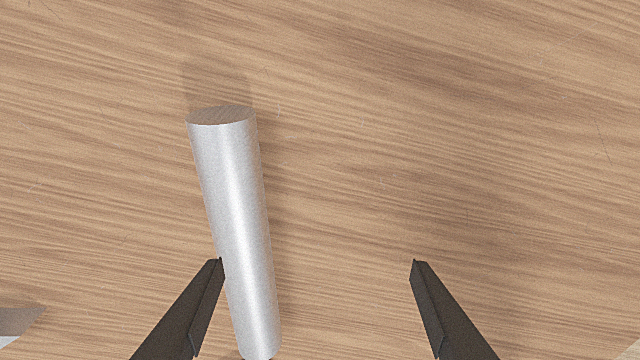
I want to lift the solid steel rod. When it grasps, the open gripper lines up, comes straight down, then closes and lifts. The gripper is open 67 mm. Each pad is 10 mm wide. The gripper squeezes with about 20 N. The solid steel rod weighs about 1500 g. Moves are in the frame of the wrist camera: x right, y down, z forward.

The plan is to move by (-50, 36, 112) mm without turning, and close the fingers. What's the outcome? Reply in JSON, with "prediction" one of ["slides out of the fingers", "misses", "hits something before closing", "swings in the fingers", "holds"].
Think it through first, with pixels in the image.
Open fingertips: (202, 272) and (295, 273)
Their height above the table: 13 mm
Way in: clear.
The fingers overlap it by 22 mm from their tips.
Width at the pads: 35 mm
Once gripped, the pads press on it head-on.
Weight: about 1500 g
Center of mass: (244, 252), 23 mm horizontally from the middle of where it's gripped
That's more twist than the pads can resist.
Answer: {"prediction": "swings in the fingers"}

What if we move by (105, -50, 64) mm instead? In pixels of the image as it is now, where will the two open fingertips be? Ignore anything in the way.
(444, 146) and (562, 147)

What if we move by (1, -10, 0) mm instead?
(225, 240) and (412, 241)

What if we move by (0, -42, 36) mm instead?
(247, 157) and (388, 158)

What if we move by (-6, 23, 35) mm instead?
(234, 295) and (375, 296)
